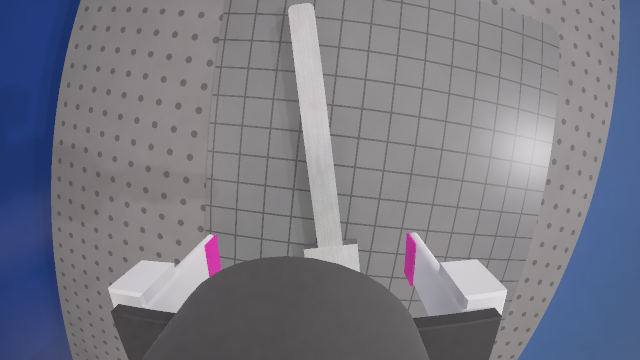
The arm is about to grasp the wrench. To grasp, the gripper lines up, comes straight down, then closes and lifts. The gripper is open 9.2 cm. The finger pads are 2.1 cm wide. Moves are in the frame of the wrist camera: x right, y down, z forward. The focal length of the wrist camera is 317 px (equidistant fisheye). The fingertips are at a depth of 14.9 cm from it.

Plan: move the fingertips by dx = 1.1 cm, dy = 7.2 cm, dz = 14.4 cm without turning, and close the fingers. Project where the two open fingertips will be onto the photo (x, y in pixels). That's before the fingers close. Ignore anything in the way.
(279, 291) and (374, 290)

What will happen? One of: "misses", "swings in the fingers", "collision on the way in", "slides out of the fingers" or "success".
swings in the fingers

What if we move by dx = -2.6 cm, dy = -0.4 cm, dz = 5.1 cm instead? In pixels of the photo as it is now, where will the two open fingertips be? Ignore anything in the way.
(206, 229) and (344, 229)

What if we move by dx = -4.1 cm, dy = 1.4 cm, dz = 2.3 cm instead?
(170, 265) and (321, 270)

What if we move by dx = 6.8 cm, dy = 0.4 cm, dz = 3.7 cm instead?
(348, 248) and (487, 240)

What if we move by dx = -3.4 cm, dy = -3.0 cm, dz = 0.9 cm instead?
(164, 194) and (334, 192)

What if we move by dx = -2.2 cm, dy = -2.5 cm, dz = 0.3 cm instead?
(179, 204) and (359, 202)

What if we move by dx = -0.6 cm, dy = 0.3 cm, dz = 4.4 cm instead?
(232, 242) and (377, 241)

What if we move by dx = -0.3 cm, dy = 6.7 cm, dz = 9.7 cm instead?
(256, 305) and (366, 305)

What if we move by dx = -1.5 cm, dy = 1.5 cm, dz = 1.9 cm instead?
(207, 270) and (368, 271)
